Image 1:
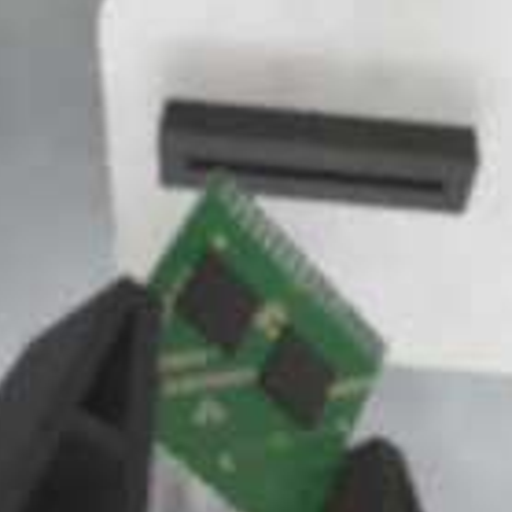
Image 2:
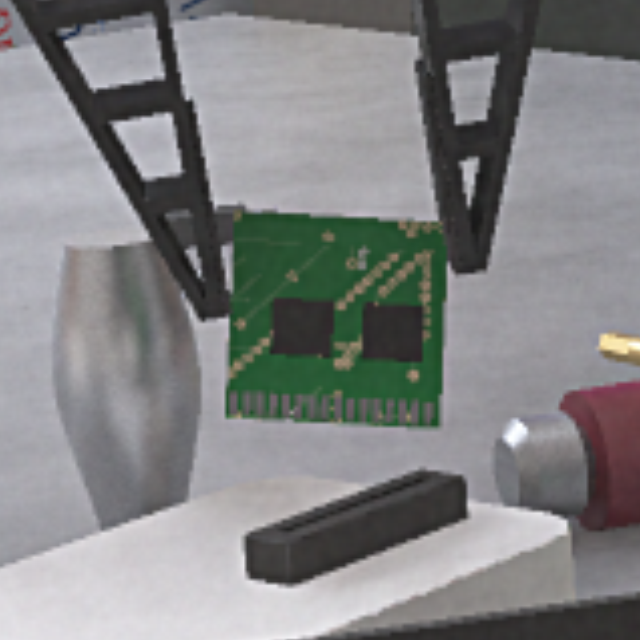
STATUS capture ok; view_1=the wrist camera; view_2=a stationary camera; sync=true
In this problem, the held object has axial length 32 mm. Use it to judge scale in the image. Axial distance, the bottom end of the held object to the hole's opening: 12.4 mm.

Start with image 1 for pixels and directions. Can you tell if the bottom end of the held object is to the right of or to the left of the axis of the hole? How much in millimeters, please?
0.6 mm left

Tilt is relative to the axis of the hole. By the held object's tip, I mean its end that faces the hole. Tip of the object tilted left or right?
Right

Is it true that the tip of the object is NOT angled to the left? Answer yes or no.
yes

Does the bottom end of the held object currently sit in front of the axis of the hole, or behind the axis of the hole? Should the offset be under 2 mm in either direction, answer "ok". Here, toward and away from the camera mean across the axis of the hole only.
Behind

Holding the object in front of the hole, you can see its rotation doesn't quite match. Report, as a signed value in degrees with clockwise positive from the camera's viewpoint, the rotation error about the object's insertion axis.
+43 degrees

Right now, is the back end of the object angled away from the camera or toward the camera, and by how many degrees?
Away from the camera, 7 degrees

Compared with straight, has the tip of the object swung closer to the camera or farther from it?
closer

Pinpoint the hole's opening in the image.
(315, 175)

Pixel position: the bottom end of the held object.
(307, 262)

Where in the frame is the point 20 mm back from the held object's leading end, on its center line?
(241, 390)

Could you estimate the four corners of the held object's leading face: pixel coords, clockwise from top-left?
(215, 170), (223, 166), (390, 344), (381, 346)

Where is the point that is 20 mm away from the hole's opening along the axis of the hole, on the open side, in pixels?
(311, 286)

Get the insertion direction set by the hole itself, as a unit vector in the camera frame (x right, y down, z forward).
[0.06, -0.76, 0.64]

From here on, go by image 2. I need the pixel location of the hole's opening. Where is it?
(356, 504)

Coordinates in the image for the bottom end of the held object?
(332, 423)

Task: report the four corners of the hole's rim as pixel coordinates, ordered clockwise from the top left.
(276, 531), (422, 476), (433, 478), (286, 532)

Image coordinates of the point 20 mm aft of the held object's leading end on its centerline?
(338, 293)

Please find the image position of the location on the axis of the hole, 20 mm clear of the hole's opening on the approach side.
(345, 377)

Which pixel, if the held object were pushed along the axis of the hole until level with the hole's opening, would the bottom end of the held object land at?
(339, 500)

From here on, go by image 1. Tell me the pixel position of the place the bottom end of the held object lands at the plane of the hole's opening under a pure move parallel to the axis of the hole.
(310, 197)
